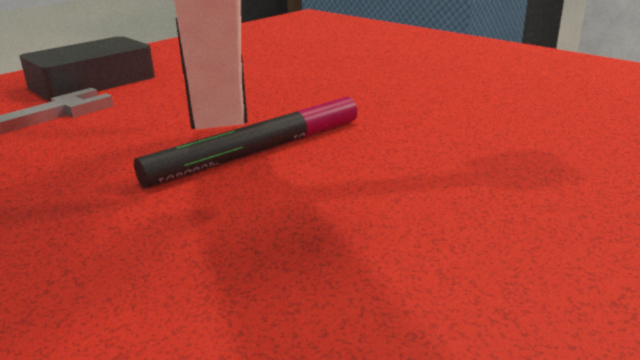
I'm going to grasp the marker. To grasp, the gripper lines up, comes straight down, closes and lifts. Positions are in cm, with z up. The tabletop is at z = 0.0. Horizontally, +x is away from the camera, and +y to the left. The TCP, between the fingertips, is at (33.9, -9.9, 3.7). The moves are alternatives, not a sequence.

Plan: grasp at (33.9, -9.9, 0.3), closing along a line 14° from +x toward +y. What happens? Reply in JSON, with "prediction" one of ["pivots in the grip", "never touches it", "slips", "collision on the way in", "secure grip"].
{"prediction": "secure grip"}

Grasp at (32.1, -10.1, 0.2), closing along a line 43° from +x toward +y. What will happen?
It's held firmly, and lifts cleanly.

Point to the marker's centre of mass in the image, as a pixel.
(257, 137)

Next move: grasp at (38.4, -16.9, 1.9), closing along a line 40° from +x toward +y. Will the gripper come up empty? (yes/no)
yes

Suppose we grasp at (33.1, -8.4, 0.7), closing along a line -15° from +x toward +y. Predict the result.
It's held firmly, and lifts cleanly.

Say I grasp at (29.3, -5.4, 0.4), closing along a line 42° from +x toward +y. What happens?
The fingers miss it, and close on air.

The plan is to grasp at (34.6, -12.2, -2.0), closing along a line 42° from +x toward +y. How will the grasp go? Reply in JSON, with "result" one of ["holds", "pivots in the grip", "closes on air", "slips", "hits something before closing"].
{"result": "hits something before closing"}

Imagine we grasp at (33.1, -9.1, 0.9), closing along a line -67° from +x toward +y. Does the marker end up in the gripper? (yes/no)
no

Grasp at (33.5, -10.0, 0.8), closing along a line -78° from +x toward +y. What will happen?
A finger hits the marker on the way in.

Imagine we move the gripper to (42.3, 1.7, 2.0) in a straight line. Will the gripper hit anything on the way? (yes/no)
yes

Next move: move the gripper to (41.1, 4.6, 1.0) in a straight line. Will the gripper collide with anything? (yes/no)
yes
